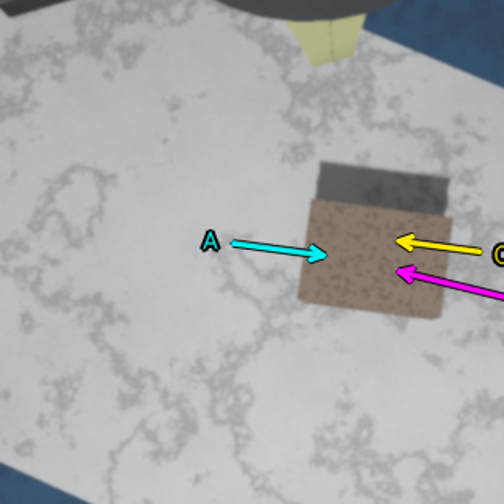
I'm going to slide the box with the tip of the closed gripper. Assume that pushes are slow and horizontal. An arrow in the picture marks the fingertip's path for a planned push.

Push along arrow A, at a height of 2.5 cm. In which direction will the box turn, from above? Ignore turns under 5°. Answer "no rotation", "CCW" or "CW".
no rotation
